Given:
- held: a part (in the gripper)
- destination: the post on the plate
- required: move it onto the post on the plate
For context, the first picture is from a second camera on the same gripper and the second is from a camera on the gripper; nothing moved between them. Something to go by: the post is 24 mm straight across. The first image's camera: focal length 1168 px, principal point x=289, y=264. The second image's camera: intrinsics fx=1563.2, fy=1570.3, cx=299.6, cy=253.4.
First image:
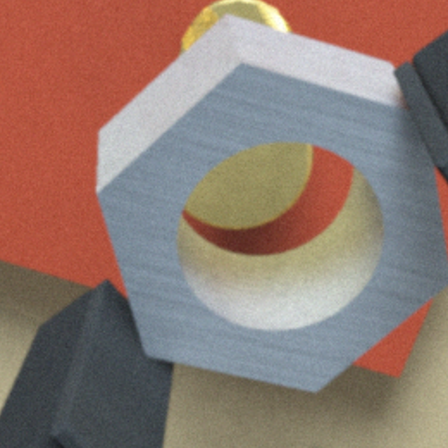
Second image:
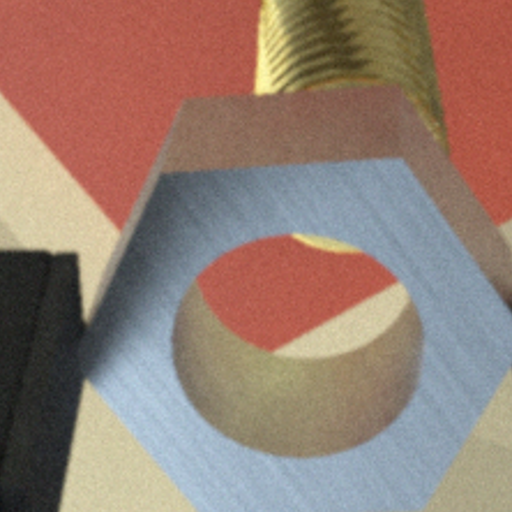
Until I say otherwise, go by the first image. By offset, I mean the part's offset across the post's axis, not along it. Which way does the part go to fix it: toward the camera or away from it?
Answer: Away from the camera, 3.9 mm.

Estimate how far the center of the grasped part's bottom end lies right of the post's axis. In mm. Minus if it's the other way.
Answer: 3.9

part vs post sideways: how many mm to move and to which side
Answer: 3.9 mm, left

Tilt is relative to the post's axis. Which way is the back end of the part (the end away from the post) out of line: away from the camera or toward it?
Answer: Away from the camera

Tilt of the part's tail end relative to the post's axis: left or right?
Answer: right

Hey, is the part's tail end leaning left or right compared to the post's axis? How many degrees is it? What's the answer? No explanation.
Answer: 6° right
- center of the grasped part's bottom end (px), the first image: x=262, y=173
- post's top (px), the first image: x=235, y=158
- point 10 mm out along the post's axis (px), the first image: x=234, y=180
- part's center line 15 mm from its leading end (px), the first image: x=276, y=220
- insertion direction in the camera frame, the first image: [-0.03, -0.39, 0.92]
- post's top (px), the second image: x=351, y=171
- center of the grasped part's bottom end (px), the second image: x=305, y=258
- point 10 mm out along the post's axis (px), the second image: x=353, y=215
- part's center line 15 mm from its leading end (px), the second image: x=300, y=323
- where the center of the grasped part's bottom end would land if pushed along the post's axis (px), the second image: x=305, y=176
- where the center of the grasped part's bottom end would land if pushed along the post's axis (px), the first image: x=261, y=133

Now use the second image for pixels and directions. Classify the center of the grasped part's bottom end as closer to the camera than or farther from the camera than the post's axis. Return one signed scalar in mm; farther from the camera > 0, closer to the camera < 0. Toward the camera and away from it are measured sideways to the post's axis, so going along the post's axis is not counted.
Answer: 0.4

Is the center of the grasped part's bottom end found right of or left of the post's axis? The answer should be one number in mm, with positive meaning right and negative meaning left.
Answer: -5.5

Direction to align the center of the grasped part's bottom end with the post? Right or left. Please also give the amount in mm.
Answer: 5.5 mm right
